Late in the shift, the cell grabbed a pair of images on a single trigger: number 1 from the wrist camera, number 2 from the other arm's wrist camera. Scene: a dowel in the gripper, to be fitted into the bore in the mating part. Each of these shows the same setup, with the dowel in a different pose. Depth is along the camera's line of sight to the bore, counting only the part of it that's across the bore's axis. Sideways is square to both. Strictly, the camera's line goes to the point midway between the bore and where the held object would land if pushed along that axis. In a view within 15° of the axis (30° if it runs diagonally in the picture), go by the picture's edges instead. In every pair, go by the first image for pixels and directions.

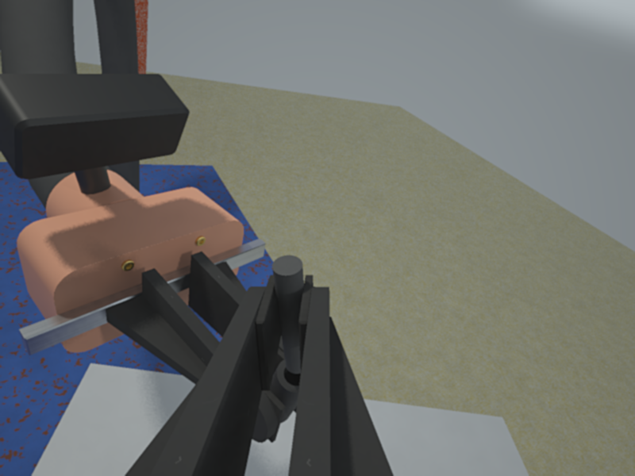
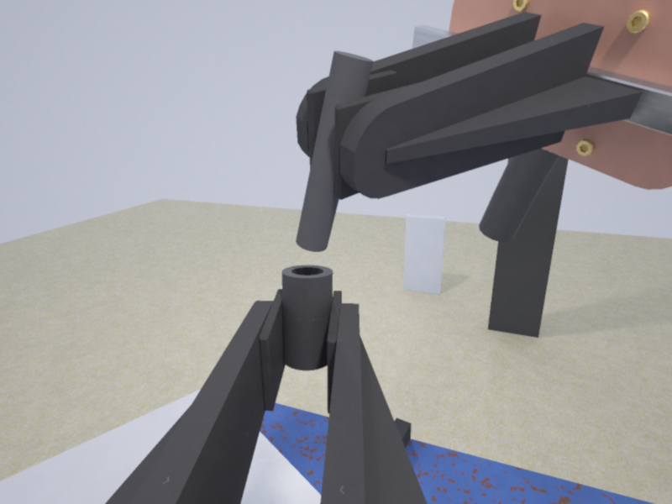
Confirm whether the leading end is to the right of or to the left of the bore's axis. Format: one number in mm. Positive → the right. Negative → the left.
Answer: -1.3
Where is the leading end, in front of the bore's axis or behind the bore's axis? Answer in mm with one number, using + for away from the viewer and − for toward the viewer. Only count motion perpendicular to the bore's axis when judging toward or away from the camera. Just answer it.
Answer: -0.8
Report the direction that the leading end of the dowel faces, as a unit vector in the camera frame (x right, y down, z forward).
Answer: [0.03, 0.79, 0.61]

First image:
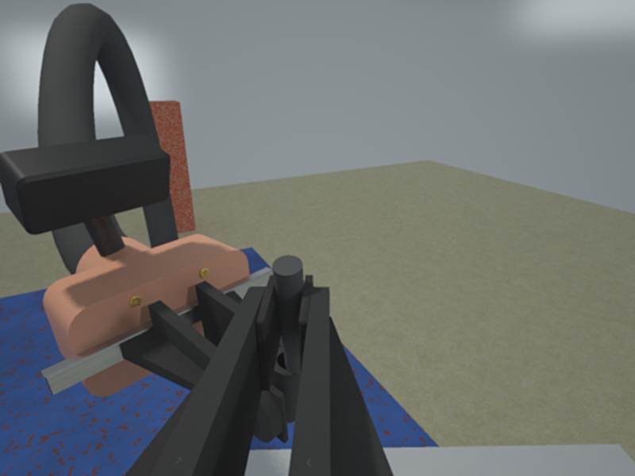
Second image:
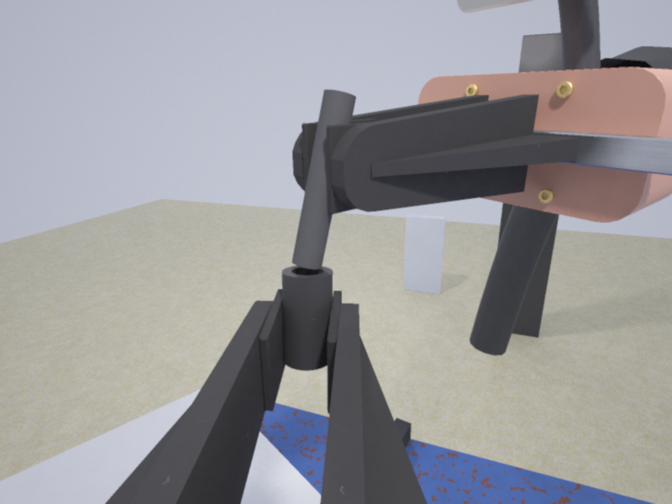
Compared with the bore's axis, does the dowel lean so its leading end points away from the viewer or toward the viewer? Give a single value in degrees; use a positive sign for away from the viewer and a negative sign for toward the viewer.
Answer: 9
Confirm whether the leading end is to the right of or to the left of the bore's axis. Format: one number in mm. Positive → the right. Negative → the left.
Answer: 2.8
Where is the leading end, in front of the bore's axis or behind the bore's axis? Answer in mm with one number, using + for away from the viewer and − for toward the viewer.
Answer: -1.9
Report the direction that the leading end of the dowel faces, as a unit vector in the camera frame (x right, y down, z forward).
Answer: [0.03, 0.79, 0.61]

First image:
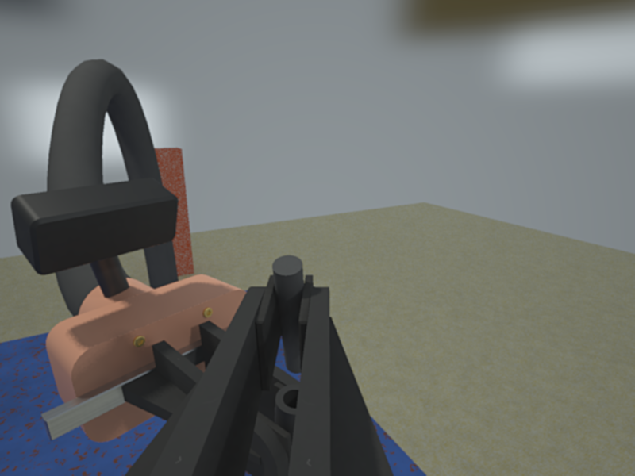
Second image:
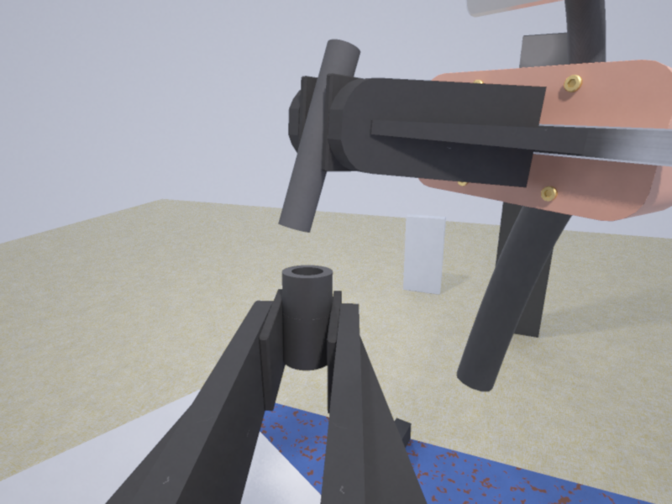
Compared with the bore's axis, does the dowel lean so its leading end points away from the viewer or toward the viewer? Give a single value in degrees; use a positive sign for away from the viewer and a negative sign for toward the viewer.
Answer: 15
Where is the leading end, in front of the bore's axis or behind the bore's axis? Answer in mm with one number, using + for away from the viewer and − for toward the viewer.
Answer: 4.0
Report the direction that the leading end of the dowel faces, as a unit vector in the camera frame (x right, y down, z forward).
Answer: [0.03, 0.79, 0.61]

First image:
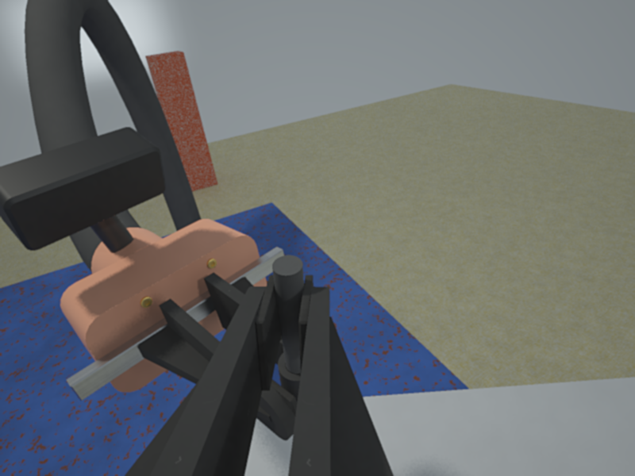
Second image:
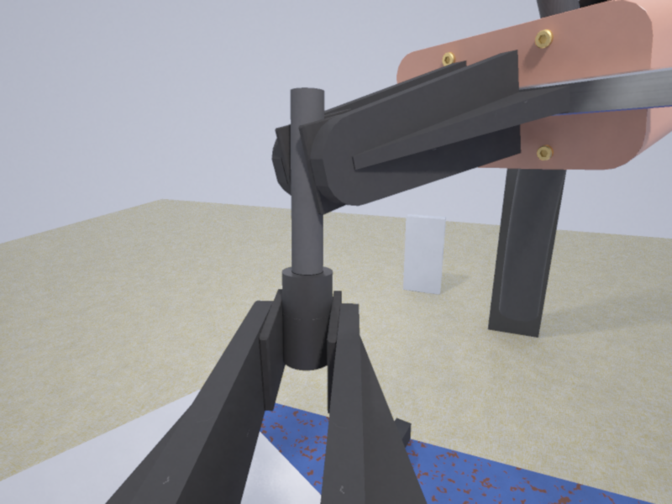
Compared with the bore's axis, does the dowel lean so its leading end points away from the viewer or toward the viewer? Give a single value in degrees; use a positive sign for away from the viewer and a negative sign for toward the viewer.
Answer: 0
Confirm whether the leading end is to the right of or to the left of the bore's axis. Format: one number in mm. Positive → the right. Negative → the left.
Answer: 0.0
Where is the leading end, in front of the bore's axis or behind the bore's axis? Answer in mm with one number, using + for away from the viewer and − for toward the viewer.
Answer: 0.0
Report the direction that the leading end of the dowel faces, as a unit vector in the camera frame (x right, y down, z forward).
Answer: [0.03, 0.79, 0.61]

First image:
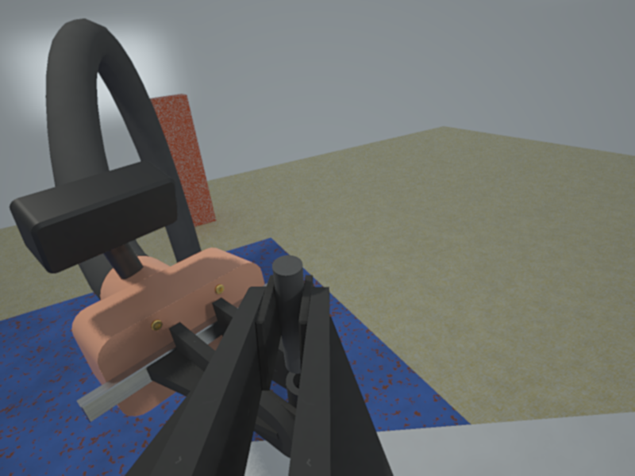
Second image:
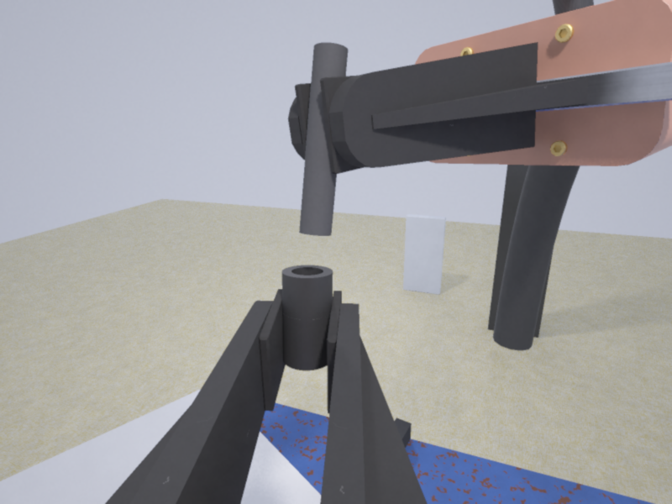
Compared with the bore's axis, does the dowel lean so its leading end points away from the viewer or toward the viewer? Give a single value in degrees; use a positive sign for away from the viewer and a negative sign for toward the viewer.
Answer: 5
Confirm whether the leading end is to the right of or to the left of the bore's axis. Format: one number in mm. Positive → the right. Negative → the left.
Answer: -2.0
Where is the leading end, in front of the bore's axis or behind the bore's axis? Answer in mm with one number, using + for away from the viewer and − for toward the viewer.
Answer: -0.7
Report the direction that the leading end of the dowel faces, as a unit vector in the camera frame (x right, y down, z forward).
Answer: [0.03, 0.79, 0.61]
